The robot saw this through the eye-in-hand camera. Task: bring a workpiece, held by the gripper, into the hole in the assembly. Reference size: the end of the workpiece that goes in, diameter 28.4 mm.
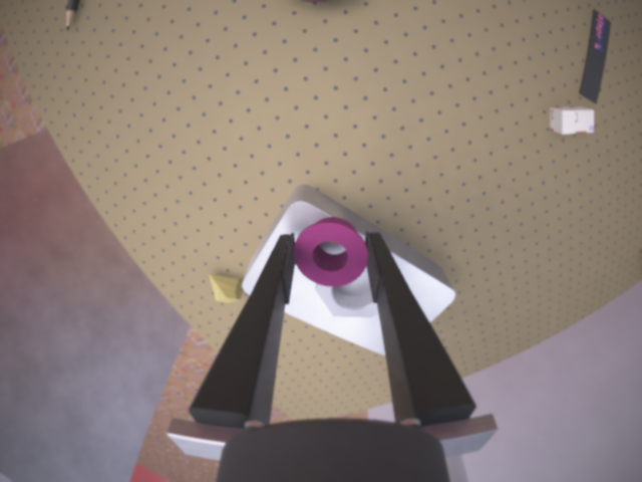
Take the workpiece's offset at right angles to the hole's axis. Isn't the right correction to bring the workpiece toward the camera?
No
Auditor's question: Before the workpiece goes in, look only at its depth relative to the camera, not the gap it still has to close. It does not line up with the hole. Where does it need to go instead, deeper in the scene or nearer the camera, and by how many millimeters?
Deeper in the scene, 39 mm
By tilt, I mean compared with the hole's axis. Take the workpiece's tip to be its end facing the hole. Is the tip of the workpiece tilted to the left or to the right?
The tip is tilted to the right.
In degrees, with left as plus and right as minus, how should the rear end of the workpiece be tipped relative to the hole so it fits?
-7°
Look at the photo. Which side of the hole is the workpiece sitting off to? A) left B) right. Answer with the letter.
A
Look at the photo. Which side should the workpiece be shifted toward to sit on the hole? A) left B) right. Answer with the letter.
B
